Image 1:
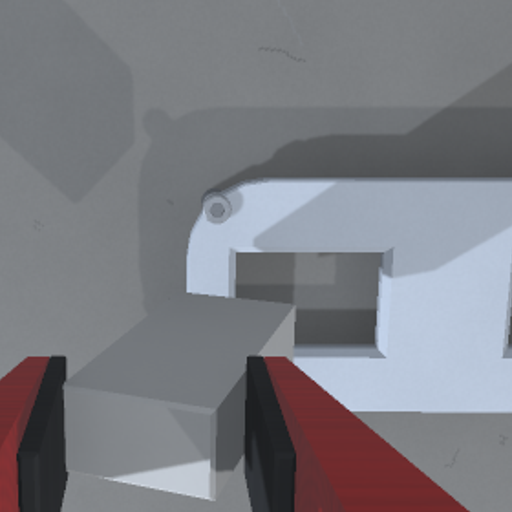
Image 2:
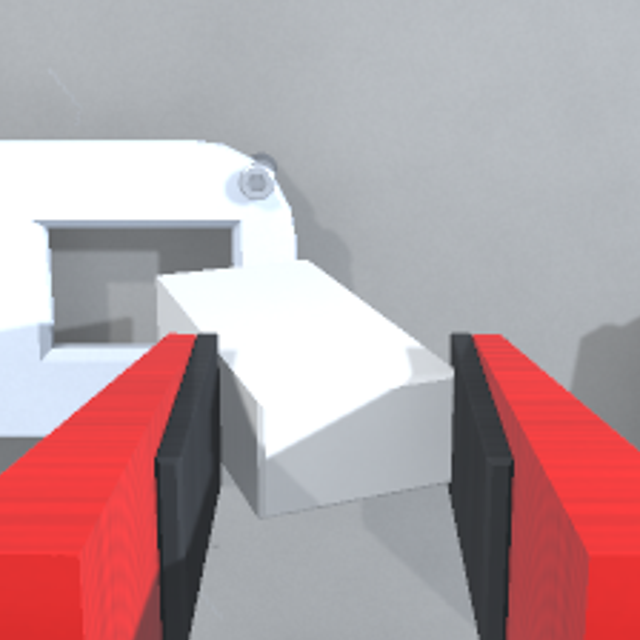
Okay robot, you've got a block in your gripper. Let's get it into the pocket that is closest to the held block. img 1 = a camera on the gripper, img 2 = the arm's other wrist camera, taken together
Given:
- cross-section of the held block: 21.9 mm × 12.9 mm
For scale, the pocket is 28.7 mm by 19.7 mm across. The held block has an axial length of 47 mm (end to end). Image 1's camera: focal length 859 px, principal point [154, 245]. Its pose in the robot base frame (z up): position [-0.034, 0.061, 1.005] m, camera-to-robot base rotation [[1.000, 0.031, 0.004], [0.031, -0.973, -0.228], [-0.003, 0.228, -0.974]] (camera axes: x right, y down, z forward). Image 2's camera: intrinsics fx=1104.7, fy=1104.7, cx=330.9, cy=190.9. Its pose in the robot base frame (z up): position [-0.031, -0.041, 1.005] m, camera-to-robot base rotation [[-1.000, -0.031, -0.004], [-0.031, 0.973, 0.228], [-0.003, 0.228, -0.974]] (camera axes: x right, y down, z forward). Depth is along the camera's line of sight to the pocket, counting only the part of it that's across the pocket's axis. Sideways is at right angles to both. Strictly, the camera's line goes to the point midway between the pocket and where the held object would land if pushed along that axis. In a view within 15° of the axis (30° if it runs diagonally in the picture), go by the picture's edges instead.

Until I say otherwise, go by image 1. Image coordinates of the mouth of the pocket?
[309, 303]

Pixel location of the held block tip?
[235, 330]

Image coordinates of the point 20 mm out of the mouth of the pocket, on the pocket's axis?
[329, 337]

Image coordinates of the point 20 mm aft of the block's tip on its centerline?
[200, 370]

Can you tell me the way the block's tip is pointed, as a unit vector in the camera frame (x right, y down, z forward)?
[0.37, -0.23, 0.90]

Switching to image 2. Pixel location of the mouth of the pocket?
[139, 292]

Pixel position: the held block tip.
[233, 310]

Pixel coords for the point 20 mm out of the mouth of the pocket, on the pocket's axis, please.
[113, 338]

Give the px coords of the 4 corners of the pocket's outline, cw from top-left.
[41, 229], [231, 230], [234, 352], [49, 352]

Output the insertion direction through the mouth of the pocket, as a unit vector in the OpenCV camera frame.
[0.00, -0.23, 0.97]

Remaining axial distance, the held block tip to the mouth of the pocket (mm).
12.4 mm

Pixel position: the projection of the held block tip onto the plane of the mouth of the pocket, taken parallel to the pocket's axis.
[240, 283]

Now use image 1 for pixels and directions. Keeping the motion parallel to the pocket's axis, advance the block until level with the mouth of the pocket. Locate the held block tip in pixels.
[229, 310]

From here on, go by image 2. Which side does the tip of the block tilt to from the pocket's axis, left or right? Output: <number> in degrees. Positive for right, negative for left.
-19

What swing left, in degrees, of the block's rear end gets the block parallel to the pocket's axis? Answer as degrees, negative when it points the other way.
19

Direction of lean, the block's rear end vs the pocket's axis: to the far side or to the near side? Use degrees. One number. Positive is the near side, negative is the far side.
9

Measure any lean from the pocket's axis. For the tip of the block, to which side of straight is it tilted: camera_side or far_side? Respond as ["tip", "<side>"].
["tip", "far_side"]

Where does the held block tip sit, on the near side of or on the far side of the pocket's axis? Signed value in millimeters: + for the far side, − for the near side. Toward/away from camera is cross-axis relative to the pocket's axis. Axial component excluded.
-7.3

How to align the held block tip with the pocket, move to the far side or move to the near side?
Far side

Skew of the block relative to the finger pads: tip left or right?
Left
